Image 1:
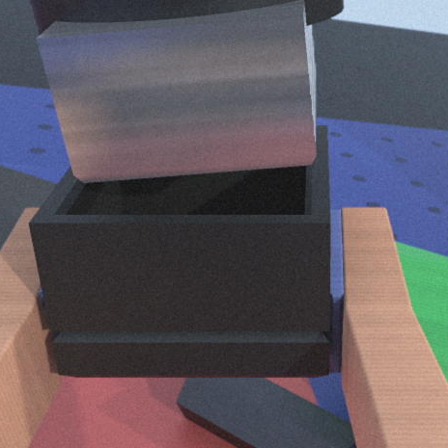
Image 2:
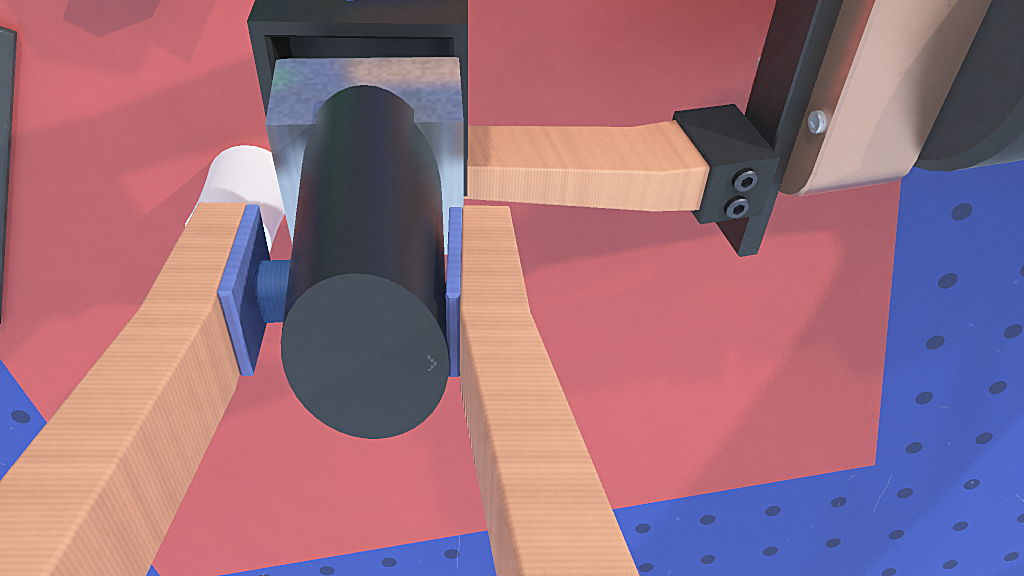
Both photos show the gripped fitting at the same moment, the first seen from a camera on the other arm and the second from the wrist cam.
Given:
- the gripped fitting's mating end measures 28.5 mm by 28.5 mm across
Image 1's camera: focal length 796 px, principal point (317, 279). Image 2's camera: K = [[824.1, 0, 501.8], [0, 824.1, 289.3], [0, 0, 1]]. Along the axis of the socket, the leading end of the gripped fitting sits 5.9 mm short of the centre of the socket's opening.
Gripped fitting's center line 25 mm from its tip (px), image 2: (372, 229)
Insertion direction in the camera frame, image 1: [0.00, 0.87, 0.49]
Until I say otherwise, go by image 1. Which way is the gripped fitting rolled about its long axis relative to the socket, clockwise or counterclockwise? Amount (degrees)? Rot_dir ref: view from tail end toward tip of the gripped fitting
0°
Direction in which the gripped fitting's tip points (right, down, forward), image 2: [-0.08, -0.76, 0.64]
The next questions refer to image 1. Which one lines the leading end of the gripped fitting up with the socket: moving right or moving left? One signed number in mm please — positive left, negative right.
2
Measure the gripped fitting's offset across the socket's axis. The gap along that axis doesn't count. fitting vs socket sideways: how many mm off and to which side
2 mm, right
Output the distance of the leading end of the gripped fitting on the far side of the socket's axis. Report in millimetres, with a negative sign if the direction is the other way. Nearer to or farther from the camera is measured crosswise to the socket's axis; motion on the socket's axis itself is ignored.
-2
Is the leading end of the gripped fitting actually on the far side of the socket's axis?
No
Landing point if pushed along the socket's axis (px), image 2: (378, 106)
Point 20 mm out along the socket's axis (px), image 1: (187, 18)
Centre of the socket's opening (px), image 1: (199, 167)
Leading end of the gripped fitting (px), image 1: (209, 131)
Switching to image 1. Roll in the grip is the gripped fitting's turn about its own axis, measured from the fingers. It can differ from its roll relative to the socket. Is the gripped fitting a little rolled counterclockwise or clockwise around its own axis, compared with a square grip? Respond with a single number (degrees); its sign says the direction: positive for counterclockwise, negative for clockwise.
0
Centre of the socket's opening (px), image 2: (367, 116)
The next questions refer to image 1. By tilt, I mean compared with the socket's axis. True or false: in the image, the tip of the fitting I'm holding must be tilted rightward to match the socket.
False
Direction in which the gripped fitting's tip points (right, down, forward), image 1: [0.09, 0.84, 0.53]
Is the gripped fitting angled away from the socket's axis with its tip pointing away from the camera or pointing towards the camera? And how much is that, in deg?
2° away
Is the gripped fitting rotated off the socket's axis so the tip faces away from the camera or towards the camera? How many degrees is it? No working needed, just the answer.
2° away
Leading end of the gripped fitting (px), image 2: (375, 125)
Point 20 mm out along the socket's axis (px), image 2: (357, 186)
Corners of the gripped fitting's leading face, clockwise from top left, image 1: (129, 104), (312, 89), (311, 165), (83, 183)
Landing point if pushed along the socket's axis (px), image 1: (212, 173)
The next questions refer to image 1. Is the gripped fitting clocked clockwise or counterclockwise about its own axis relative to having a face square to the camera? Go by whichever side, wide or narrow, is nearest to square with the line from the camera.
Clockwise
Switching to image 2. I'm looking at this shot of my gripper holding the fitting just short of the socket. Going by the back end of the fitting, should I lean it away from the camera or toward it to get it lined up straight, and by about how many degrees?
Toward the camera, 4°
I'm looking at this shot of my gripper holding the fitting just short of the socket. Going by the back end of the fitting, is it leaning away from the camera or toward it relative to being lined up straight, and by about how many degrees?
Away from the camera, 4°
